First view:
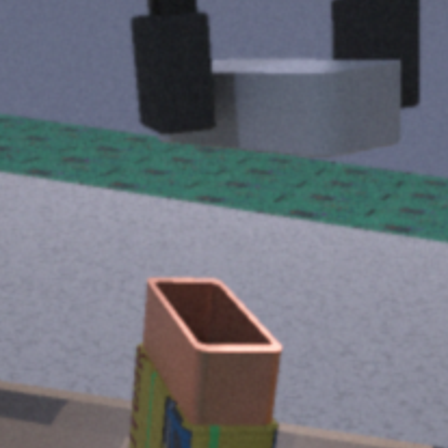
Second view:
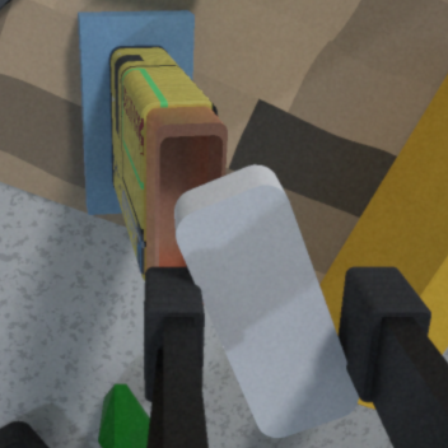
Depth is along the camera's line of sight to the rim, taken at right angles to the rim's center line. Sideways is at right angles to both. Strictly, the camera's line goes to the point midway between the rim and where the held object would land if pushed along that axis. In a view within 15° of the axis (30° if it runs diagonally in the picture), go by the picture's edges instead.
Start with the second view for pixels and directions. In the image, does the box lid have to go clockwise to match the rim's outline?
Yes.
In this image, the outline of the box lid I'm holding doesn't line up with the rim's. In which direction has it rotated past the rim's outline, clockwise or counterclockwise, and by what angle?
Counterclockwise, 23°.
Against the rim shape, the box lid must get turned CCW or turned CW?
CW
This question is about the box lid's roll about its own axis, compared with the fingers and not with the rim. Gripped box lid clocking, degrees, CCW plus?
+23°
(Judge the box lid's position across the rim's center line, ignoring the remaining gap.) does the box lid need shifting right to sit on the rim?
no
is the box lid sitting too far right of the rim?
yes
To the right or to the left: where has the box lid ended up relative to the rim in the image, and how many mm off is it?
To the right, 5.8 mm
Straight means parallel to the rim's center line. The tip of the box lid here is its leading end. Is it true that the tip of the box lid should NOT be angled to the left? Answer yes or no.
no
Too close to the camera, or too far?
Too far.
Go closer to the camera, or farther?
Closer.
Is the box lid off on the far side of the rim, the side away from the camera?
Yes
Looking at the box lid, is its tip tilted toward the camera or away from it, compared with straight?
away
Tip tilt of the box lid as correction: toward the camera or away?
As correction, the tip should be tilted 7° toward the camera.
